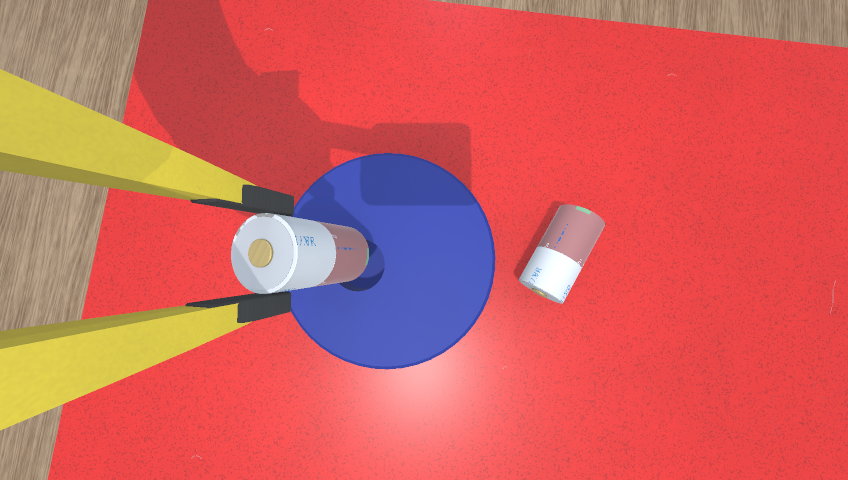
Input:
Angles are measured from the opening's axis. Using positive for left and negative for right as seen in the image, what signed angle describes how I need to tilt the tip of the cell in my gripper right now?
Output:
16.7°
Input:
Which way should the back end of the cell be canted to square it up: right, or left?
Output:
It should be canted right.
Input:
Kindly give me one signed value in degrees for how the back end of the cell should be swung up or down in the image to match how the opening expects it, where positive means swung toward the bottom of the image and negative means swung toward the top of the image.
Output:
-2.2°
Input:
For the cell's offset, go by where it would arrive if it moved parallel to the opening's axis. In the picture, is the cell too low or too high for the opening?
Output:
It's too high in the picture.
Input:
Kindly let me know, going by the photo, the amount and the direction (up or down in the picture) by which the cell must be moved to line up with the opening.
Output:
Down, 4.9 mm
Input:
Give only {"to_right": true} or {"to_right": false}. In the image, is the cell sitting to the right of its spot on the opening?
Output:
{"to_right": false}
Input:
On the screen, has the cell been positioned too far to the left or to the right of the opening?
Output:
It has been positioned too far to the left.
